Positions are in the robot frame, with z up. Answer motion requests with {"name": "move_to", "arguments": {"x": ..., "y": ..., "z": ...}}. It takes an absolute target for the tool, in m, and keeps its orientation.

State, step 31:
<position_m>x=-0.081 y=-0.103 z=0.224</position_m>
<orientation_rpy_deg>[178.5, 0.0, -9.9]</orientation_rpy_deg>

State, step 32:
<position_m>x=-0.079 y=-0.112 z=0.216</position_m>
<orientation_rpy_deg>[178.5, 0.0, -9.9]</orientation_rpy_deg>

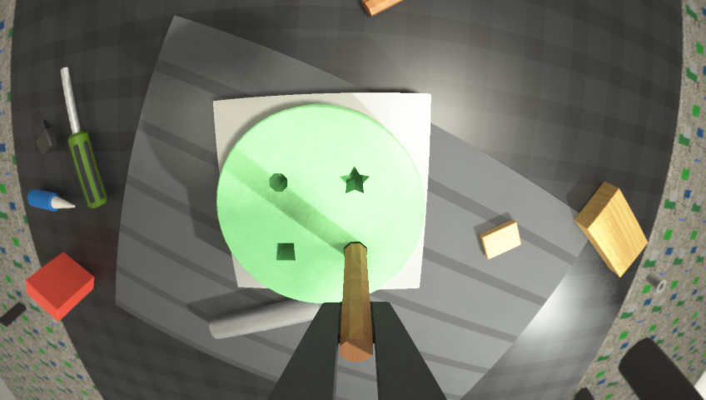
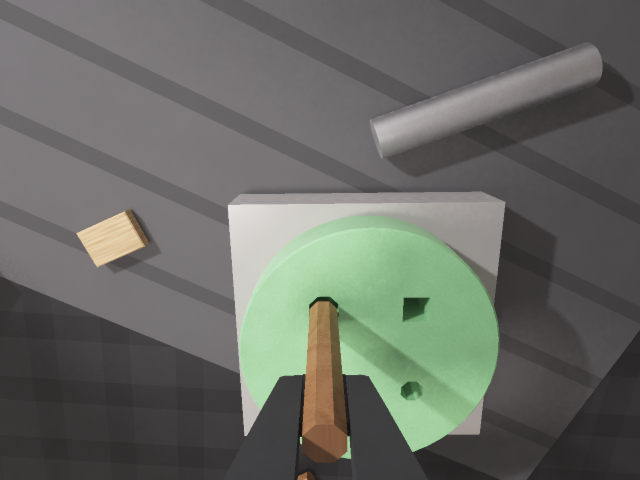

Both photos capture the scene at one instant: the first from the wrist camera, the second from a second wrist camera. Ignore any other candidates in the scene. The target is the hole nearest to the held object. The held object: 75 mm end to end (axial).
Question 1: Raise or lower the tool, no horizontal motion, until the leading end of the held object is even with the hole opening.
{"name": "move_to", "arguments": {"x": -0.079, "y": -0.112, "z": 0.214}}
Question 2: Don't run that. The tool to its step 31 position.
{"name": "move_to", "arguments": {"x": -0.081, "y": -0.103, "z": 0.224}}
